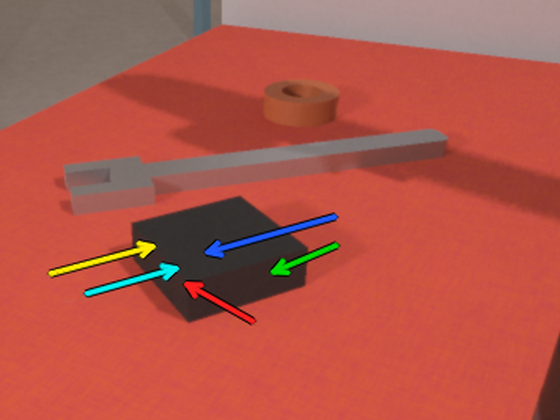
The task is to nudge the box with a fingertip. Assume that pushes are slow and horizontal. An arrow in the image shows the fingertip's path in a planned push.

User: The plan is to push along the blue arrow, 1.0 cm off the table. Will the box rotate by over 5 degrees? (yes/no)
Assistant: yes
